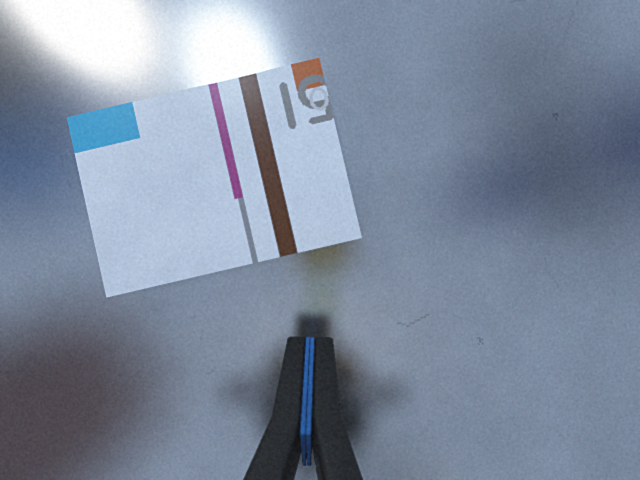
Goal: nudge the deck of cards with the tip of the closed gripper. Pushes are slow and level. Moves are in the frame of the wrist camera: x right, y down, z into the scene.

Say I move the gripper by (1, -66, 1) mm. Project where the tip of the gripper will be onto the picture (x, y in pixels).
(312, 159)

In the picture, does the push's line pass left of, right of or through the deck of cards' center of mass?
Right of it

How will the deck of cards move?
It slides, and turns counterclockwise by about 35° (seen from above).
